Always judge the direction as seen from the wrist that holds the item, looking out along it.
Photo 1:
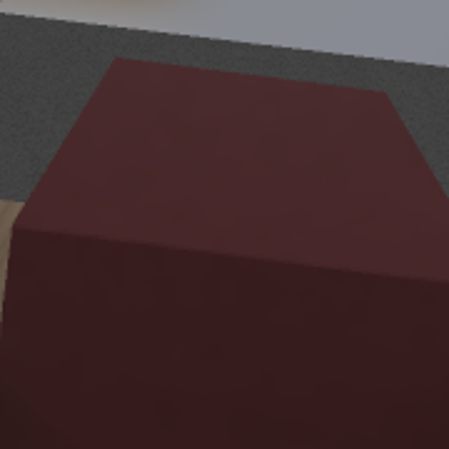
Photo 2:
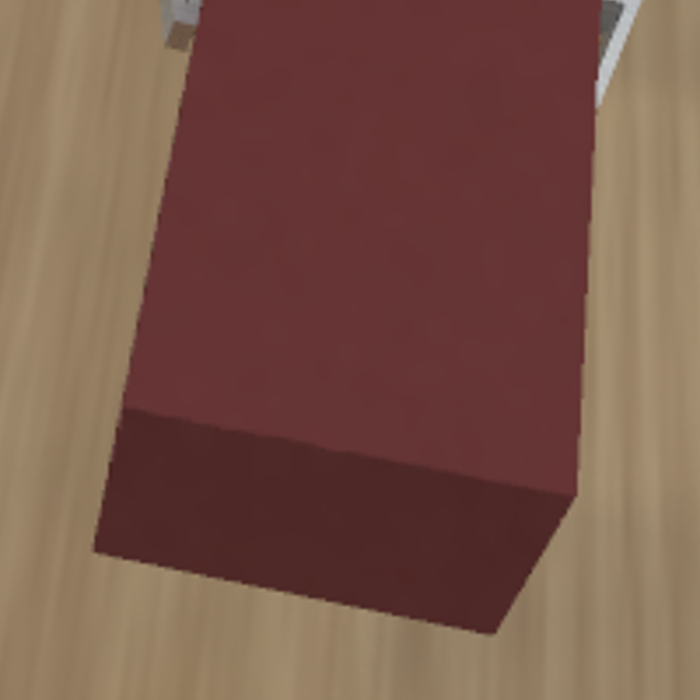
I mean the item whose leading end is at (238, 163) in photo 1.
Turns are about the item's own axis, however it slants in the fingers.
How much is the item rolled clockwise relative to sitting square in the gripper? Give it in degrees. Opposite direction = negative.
7
